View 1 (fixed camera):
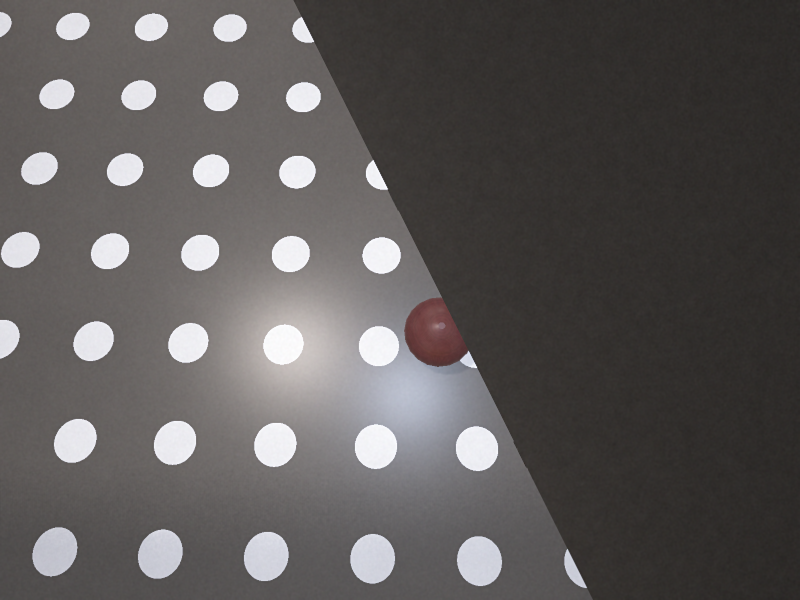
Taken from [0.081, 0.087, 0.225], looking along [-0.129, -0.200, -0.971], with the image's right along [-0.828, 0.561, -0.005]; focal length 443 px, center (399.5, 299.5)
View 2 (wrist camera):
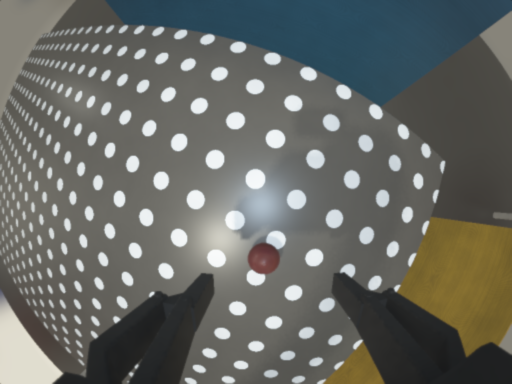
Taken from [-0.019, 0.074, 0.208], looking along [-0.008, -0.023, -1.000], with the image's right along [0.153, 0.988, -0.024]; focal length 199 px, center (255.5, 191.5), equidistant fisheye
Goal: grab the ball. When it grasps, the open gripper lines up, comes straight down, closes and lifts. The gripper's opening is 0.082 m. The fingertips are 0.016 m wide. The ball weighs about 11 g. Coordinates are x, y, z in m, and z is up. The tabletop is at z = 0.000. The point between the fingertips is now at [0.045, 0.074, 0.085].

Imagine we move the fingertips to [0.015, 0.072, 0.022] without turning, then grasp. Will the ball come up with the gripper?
No.
